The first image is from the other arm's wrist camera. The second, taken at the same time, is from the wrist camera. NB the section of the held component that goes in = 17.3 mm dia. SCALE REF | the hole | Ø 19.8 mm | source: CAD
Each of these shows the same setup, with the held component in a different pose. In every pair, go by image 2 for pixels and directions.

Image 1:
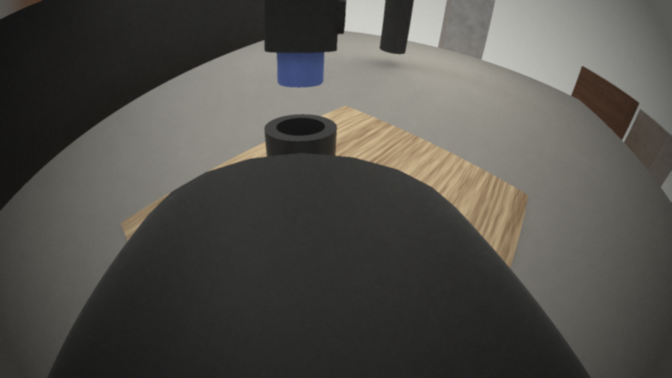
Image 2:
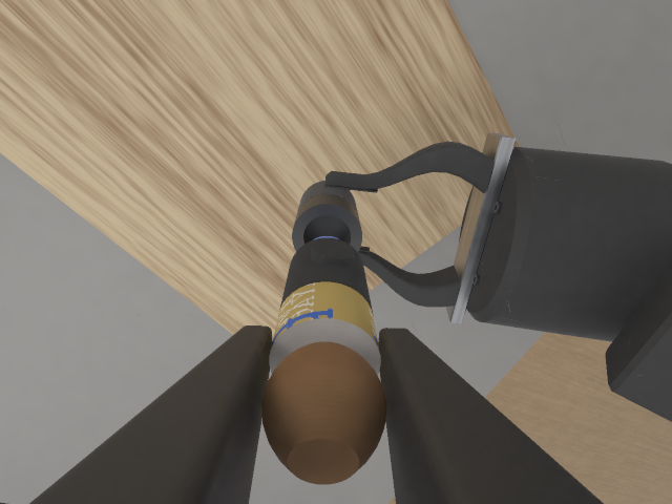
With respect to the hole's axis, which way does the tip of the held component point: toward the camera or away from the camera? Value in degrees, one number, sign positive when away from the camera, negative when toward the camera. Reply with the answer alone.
0

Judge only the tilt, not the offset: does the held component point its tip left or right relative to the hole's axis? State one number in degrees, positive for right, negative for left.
0

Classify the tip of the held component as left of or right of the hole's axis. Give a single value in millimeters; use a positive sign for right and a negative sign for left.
0.0

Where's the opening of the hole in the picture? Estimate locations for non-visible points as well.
(327, 237)

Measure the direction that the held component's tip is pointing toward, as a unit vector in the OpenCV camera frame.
[0.00, -0.43, 0.90]

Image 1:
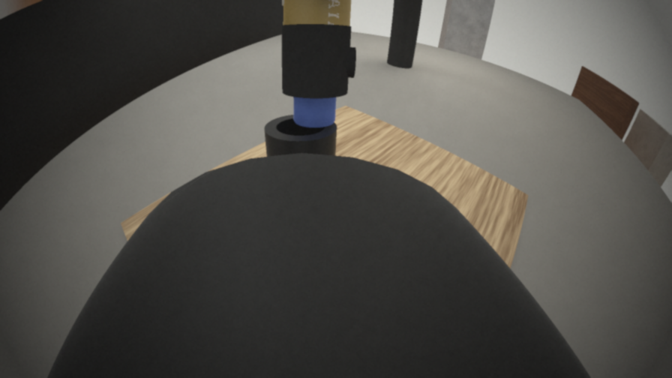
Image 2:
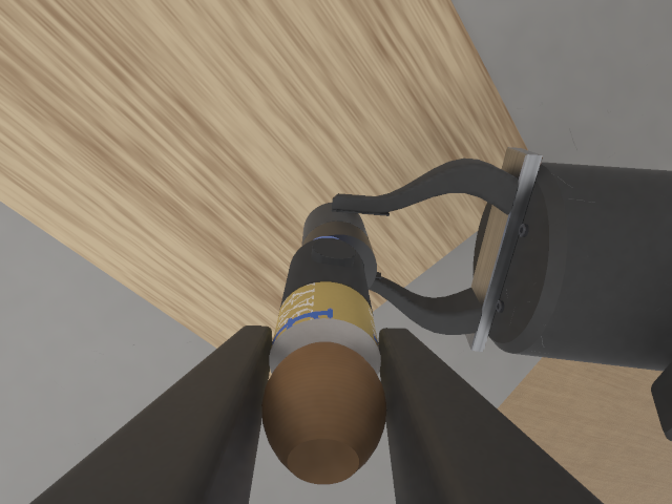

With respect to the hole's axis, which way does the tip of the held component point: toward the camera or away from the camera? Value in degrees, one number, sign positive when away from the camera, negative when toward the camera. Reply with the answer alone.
0

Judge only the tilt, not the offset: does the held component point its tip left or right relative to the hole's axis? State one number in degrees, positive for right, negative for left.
+2

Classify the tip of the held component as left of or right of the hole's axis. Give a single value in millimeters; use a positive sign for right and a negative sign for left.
-3.8

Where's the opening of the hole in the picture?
(338, 270)

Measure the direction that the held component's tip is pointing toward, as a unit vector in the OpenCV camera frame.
[0.00, -0.43, 0.90]

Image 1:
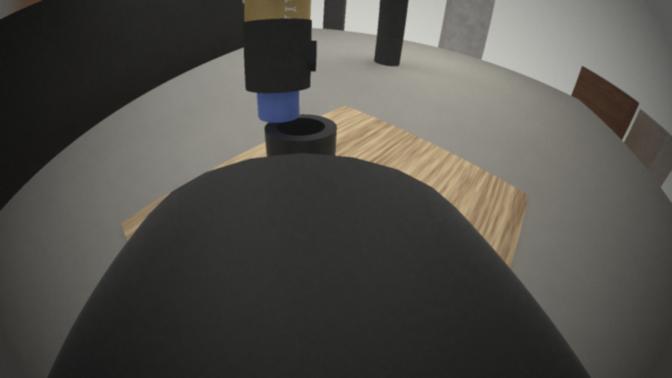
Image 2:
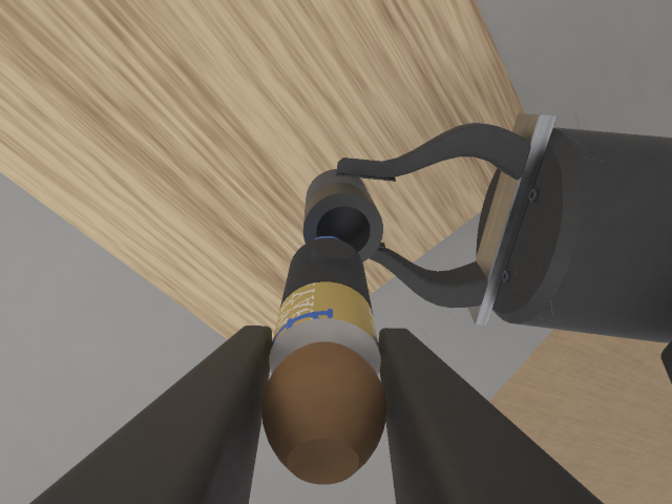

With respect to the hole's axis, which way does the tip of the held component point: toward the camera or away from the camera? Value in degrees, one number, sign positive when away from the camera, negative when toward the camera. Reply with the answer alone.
0

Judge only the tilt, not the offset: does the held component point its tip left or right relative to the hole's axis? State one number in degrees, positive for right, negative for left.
+2

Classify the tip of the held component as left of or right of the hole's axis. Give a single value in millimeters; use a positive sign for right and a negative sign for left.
-7.1

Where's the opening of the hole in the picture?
(343, 232)

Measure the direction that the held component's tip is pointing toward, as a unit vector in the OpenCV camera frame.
[0.00, -0.43, 0.90]

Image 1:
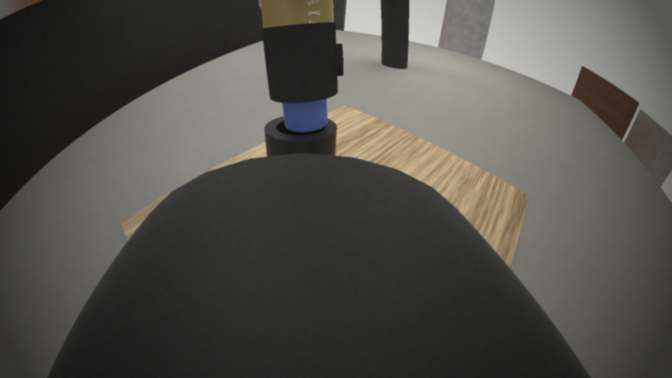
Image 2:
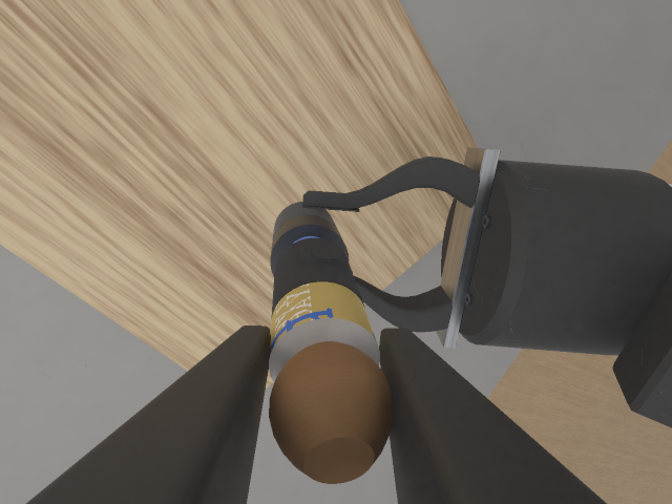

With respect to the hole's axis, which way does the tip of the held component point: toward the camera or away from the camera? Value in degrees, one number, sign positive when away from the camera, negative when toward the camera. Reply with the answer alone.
-5

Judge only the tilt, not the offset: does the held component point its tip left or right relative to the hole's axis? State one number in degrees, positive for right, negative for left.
+1

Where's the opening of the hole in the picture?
(310, 262)

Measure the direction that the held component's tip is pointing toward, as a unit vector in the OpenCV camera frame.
[-0.11, -0.43, 0.90]

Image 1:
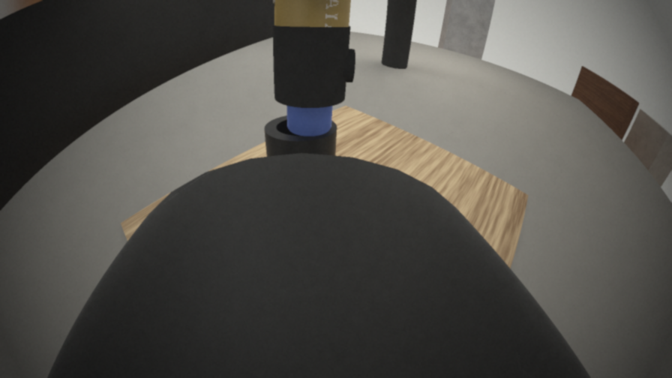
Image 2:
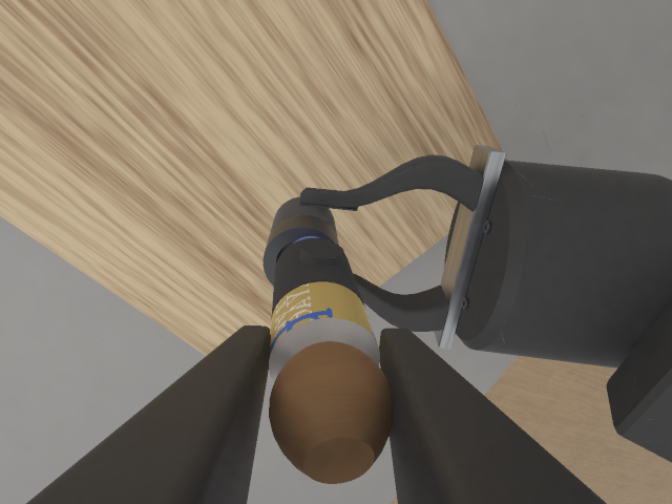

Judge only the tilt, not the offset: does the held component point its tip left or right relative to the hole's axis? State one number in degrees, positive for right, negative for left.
-4

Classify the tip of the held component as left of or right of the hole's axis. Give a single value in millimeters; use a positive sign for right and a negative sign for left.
+2.8

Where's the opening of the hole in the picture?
(302, 264)

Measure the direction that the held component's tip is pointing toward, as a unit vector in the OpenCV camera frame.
[-0.11, -0.43, 0.90]
